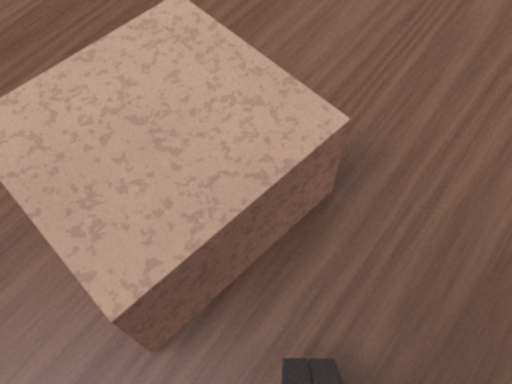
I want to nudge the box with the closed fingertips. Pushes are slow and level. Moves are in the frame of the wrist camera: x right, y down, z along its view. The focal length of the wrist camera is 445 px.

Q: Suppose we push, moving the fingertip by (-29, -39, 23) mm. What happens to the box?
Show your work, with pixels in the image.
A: The push goes from (308, 381) to (197, 214).
In the image, it goes mostly up.
The center of mass is at (166, 161). Projected to the push's height, it's at (170, 173).
The push's line passes through the center of mass.
Pushing up, through the center of mass, slides it with almost no turn.
Answer: It slides along with almost no turn.
